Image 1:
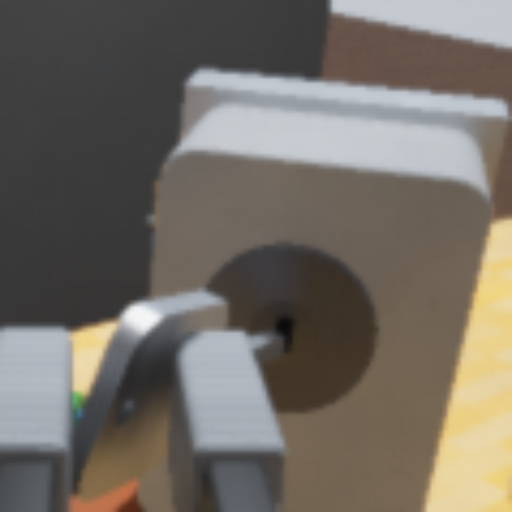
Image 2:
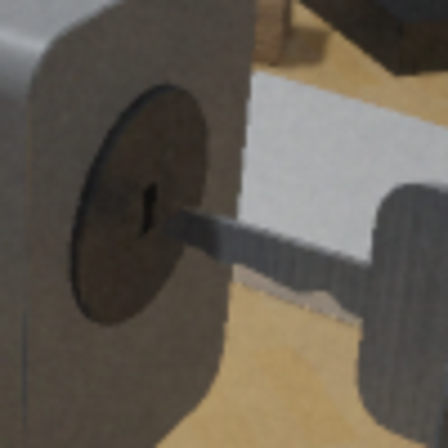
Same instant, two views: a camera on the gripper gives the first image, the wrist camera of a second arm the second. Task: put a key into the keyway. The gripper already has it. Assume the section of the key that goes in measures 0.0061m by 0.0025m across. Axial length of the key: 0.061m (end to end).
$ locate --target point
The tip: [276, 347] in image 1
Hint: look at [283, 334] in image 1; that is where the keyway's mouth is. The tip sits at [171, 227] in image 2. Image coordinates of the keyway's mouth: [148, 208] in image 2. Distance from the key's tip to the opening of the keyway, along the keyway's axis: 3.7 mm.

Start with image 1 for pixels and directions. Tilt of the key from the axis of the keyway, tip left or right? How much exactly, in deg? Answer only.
Right, 18°
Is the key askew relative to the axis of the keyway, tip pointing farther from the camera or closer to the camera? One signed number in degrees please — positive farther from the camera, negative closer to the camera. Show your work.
Tip at [276, 347]
50 mm back along its center line: [135, 398]
If it were straight, that would be at [231, 502]
The difference has a component of 59.1 px closer to the camera
At about 6.55 px/mm, that's 59.1 / 6.55 = 9.0 mm
Its rear end leans asin(9.0 / 50) = 10° that way, so its tip points farther from the camera
Answer: 10
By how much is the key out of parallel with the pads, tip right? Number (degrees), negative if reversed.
31
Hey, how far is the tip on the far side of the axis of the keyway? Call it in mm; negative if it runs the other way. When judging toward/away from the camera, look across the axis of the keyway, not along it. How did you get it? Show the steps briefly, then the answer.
Image 1: tip at [276, 347], keyway at [283, 334]
Image 2: tip at [171, 227], keyway at [148, 208]
Let g be the gap along the axis, d the offset away from image 1's camera, and s the offset to the right in image 1
s ≈ -0.5 mm
In image 1 it looks 2.6 mm out along the axis: 0.4 g + 0.91 d = 2.6
In image 2 it looks 3.4 mm out along the axis: 0.91 g + 0.18 d + 0.38 s = 3.4
Solving: g = 3.7 mm, d = 1.2 mm
Answer: 1.2
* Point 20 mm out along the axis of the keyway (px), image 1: [269, 384]
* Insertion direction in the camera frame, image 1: [0.24, -0.47, 0.85]
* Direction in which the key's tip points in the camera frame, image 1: [0.49, -0.20, 0.85]
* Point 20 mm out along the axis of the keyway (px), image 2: [291, 260]
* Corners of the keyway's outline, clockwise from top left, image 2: [143, 189], [156, 180], [153, 227], [140, 237]
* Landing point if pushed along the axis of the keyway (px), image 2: [145, 218]
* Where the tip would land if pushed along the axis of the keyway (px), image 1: [279, 339]
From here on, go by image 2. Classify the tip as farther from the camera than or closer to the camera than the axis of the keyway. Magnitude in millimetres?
0.0 mm
